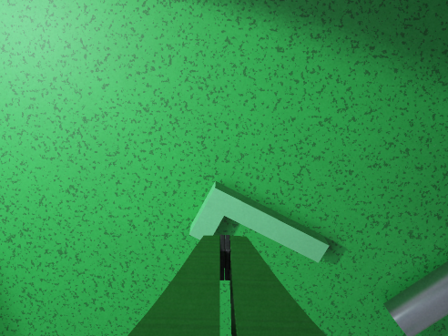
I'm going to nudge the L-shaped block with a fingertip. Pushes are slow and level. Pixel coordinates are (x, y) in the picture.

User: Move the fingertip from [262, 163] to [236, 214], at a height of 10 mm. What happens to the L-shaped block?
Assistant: It slides, and turns counterclockwise by about 20° (seen from above).
